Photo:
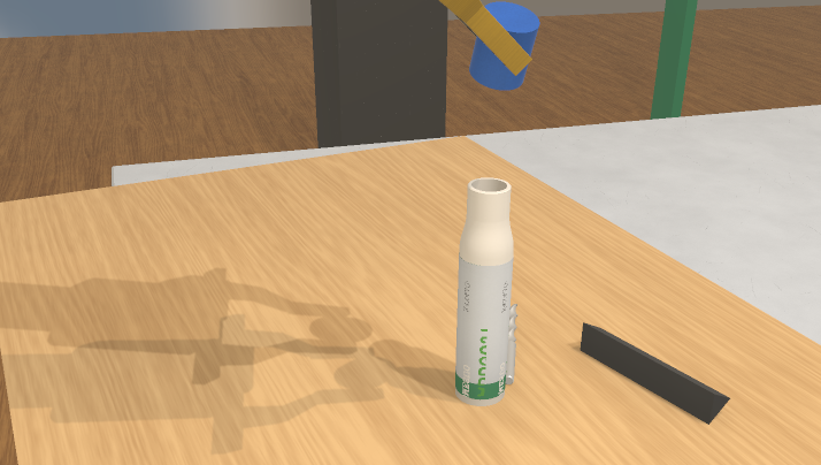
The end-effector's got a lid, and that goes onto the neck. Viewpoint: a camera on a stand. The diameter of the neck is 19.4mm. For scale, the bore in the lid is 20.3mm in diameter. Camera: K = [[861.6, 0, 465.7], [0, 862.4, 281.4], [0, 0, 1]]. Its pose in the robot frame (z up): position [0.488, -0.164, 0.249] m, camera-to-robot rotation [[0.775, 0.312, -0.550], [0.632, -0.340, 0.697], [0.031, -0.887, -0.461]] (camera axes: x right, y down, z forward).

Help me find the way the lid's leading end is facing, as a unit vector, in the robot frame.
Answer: [-0.32, 0.13, -0.94]

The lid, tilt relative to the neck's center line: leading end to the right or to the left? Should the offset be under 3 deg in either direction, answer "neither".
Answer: left

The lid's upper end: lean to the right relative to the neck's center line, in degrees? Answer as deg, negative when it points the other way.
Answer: 10

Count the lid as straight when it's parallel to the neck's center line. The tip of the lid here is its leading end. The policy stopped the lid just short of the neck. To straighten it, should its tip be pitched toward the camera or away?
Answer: Its tip should be pitched toward the camera.

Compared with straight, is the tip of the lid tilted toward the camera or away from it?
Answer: The tip is tilted 18° away from the camera.

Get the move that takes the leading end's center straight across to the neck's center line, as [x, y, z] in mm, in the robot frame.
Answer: [0.0, -1.3, 0.0]

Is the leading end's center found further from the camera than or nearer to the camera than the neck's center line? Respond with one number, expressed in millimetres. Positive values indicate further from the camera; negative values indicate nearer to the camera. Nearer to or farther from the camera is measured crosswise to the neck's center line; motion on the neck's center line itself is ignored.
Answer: 1
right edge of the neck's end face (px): (511, 186)
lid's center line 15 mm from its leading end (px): (504, 43)
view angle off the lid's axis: 59 deg
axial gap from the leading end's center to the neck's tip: 49 mm
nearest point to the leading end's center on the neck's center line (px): (494, 75)
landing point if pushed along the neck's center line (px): (491, 184)
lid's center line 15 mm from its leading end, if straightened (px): (497, 38)
